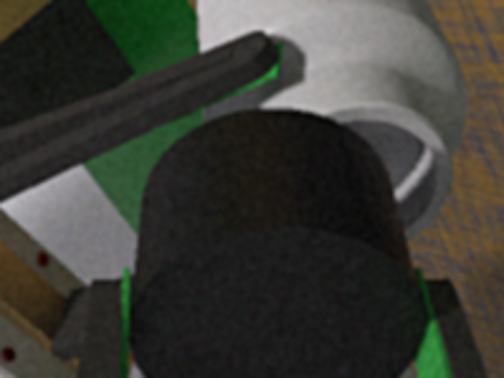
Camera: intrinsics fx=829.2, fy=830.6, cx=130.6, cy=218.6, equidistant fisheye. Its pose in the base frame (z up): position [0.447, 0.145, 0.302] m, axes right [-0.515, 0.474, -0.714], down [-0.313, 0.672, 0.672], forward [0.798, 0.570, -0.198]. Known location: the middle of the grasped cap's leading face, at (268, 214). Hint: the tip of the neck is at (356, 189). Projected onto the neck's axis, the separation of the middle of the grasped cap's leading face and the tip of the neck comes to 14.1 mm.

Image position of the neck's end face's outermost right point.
(450, 170)
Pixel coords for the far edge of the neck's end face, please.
(365, 257)
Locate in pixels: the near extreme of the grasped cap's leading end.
(242, 109)
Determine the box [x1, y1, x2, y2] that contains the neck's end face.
[259, 107, 450, 259]
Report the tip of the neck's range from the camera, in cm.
17.0 cm
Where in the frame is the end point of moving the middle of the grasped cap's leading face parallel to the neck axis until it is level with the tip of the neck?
(262, 166)
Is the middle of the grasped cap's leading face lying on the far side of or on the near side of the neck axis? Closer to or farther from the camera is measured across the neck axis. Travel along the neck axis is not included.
Near side
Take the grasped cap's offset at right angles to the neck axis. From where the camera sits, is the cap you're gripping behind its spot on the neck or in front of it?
In front
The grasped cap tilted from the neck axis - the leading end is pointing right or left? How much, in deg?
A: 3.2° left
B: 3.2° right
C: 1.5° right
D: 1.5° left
C
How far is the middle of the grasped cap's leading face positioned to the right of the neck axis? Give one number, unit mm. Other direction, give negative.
-17.6
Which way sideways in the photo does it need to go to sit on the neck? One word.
right
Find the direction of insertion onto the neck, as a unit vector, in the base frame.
[0.78, 0.00, -0.62]
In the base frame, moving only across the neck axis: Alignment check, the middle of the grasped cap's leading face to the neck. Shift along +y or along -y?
+y
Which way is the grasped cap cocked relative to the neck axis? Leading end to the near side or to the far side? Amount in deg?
Far side, 1.7°
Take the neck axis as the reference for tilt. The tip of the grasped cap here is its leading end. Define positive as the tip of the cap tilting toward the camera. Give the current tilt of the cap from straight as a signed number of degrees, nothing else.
-1.7
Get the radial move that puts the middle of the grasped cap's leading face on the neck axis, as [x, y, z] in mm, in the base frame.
[-9.5, 13.6, -11.8]
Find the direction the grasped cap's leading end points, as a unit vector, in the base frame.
[0.77, 0.04, -0.64]
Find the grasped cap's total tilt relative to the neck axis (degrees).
2.3°
